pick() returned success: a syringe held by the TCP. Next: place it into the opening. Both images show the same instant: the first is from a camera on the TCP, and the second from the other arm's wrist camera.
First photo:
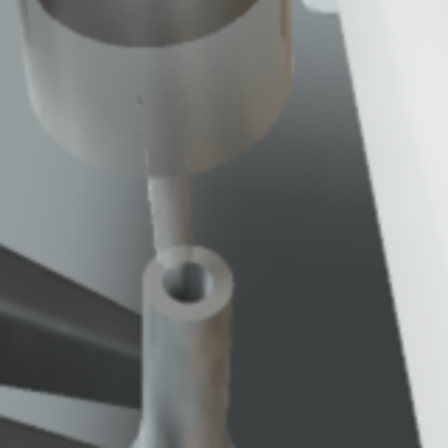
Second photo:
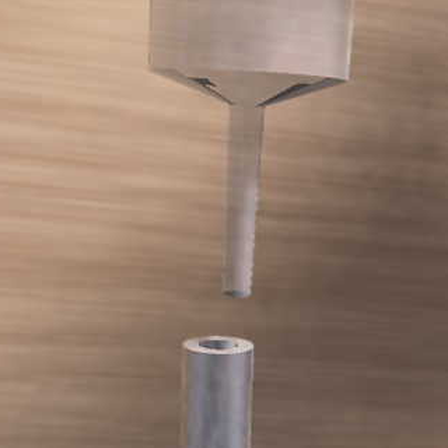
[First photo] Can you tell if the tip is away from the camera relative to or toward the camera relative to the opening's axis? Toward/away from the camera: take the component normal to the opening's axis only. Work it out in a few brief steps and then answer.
The first photo: tip at (174, 254), opening at (187, 282)
The second photo: tip at (236, 294), opening at (218, 344)
Let g be the gap along the axis, d the offset away from the first photo's camera, and s the offset to the right in the first photo
s ≈ -1.2 mm
In the first photo it looks 2.3 mm out along the axis: 0.59 g + 0.81 d = 2.3
In the second photo it looks 5.7 mm out along the axis: 0.97 g - 0.06 d + 0.24 s = 5.7
Solving: g = 6.1 mm, d = -1.6 mm
Answer: toward
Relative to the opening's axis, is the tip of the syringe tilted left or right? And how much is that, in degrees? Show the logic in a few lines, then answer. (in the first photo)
Tip at (174, 254)
30 mm back along its center line: (155, 19)
If it were straight, that would be at (178, 18)
The difference has a component of 22.9 px left
At about 12.76 px/mm, that's 22.9 / 12.76 = 1.8 mm
Its rear end leans asin(1.8 / 30) = 3° that way, so its tip points right
Answer: right, 3°
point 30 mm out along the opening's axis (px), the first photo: (193, 56)
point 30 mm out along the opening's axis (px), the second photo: (226, 76)
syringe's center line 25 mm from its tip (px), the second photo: (248, 64)
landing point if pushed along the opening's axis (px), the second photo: (234, 346)
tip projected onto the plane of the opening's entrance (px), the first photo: (173, 297)
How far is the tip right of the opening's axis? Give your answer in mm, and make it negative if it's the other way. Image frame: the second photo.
1.9
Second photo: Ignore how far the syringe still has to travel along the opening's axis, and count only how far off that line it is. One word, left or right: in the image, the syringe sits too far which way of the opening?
right
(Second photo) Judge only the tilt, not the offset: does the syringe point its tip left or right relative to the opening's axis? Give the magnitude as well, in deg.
left, 1°
